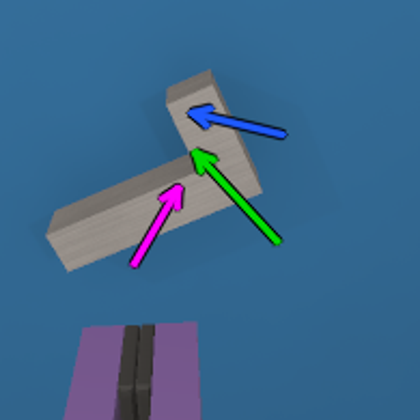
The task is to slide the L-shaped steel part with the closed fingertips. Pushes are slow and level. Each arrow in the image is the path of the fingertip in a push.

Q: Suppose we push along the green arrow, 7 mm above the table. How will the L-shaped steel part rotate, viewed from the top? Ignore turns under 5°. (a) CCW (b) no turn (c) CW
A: a
